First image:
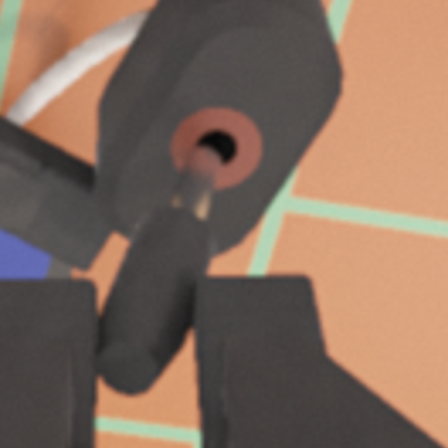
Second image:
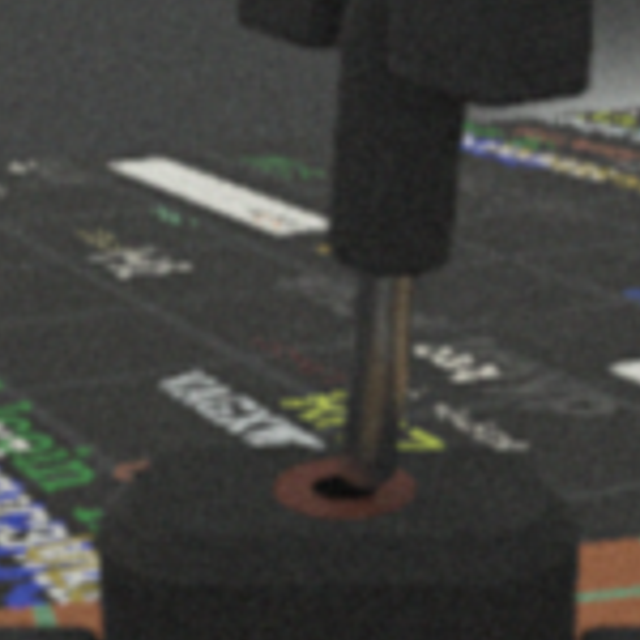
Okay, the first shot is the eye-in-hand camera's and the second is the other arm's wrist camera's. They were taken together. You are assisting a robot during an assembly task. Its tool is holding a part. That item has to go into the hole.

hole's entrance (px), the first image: (216, 148)
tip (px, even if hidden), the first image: (204, 162)
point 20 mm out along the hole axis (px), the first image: (227, 247)
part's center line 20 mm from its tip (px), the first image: (170, 253)
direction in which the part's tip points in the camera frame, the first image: [0.21, -0.33, 0.92]
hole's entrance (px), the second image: (344, 488)
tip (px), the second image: (367, 475)
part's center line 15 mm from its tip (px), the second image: (384, 286)
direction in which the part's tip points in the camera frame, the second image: [-0.07, 0.87, 0.49]
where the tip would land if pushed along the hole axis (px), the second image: (367, 492)
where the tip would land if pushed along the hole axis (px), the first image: (203, 156)
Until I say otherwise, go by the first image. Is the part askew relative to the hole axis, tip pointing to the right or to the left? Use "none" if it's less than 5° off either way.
right
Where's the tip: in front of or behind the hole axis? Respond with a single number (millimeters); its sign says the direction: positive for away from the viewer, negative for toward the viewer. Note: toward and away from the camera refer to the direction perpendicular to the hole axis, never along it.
0.8
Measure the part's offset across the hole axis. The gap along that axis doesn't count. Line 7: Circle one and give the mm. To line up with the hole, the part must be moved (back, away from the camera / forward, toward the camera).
Forward, toward the camera, 0.8 mm
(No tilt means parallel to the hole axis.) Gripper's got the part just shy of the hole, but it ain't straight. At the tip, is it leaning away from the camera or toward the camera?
Away
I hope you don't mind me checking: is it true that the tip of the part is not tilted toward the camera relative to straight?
Yes
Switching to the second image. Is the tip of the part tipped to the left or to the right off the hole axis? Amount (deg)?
3.9° left
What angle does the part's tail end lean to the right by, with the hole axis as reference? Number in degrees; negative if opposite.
3.9
